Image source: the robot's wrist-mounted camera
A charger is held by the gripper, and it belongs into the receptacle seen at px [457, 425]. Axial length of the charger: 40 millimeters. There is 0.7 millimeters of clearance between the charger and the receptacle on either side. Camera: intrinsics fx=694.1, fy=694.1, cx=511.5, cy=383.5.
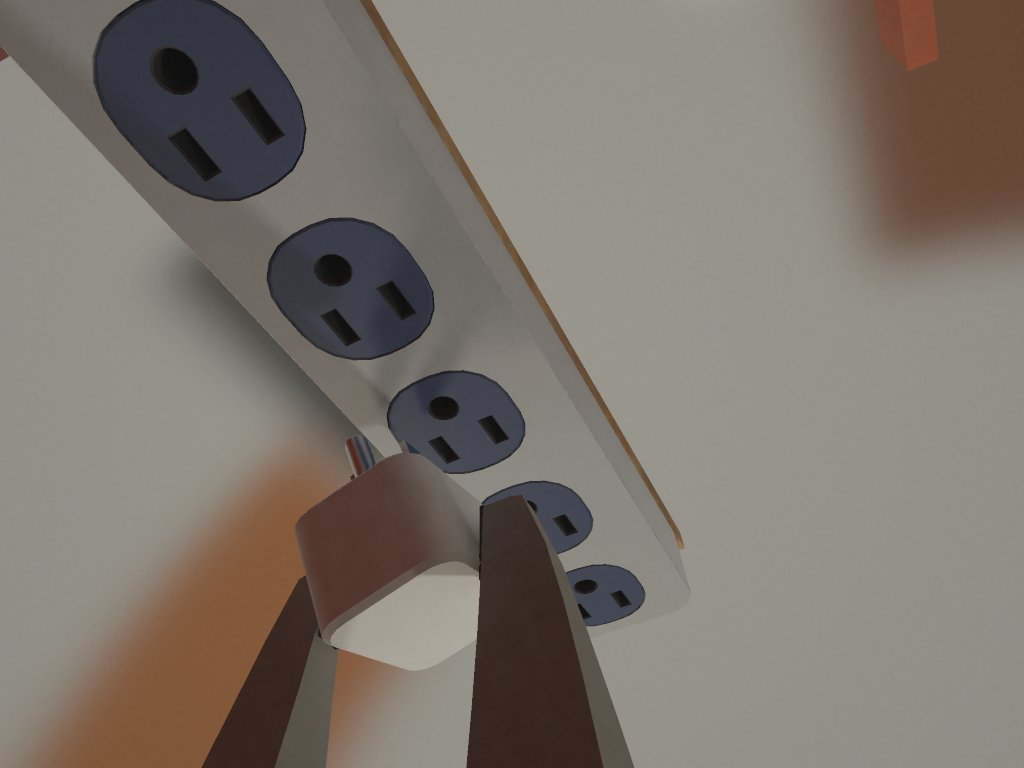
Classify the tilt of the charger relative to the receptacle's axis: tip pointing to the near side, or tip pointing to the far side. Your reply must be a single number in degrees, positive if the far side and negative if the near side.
-4

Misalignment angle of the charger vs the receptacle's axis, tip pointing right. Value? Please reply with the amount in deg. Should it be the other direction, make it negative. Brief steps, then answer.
Tip at [371, 453]
30 mm back along its center line: [416, 573]
If it were straight, that would be at [354, 574]
The difference has a component of 61.8 px right
At about 5.61 px/mm, that's 61.8 / 5.61 = 11.0 mm
Its tail end leans asin(11.0 / 30) = 22° that way, so its tip points left
Answer: -22

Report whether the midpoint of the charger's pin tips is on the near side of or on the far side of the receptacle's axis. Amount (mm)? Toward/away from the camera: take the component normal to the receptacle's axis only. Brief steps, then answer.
Tip at [371, 453], receptacle at [457, 425]
Gap along the axis ≈ 7.4 mm
Pushed straight in, it lands at [375, 428]
Its miss has a component of 8.9 px to the far side
Scale that way ≈ 3.31 px/mm
Offset = 8.9 / 3.31 = 2.7 mm
Answer: 2.7 mm to the far side
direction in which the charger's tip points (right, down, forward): [-0.40, -0.68, 0.62]
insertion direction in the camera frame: [-0.05, -0.64, 0.76]
